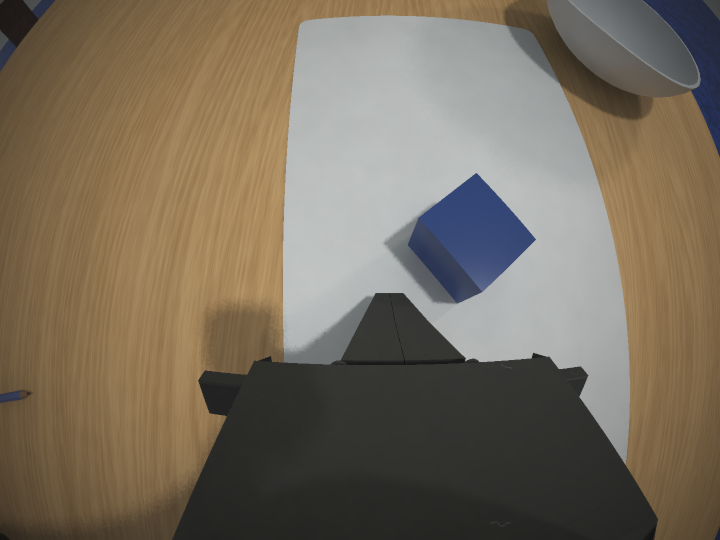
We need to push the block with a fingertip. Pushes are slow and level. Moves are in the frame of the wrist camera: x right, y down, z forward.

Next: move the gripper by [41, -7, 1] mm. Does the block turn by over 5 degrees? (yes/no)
yes

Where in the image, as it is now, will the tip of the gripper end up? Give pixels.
[472, 283]

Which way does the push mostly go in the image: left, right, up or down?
right
